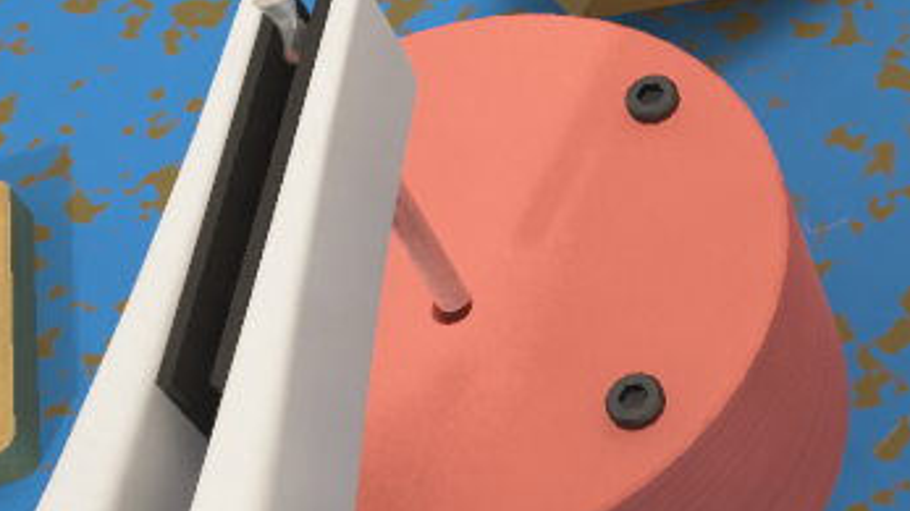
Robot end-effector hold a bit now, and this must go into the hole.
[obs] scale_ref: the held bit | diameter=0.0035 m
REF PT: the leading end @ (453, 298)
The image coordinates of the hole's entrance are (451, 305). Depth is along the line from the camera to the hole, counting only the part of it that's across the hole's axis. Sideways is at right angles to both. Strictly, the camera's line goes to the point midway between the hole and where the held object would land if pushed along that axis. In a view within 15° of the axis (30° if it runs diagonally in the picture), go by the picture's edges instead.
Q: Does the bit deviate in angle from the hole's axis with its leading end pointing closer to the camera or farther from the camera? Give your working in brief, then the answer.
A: If it were straight, the bit would be seen about 37° from end-on
It's seen about 35° from end-on
Its back end leans 37 - 35 = 2° closer to the camera, so its leading end points farther from the camera
=> Farther
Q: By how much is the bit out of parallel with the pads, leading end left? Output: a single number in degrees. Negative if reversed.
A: +1
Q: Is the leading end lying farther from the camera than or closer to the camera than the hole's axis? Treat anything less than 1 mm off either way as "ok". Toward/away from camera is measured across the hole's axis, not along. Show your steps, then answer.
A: Leading end at (453, 298), hole at (451, 305)
Gap along the axis ≈ 8.4 mm
Pushed straight in, it lands at (478, 338)
Its miss has a component of 41.7 px closer to the camera
Scale that way ≈ 7.33 px/mm
Offset = 41.7 / 7.33 = 5.7 mm
=> Closer
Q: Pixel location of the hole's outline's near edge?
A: (460, 319)
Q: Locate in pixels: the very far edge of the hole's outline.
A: (443, 291)
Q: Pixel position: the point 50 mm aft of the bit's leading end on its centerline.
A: (285, 21)
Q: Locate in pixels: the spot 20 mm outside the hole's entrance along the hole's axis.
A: (390, 206)
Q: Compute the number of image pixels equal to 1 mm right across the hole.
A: 9.5
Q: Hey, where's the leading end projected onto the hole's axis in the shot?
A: (426, 265)
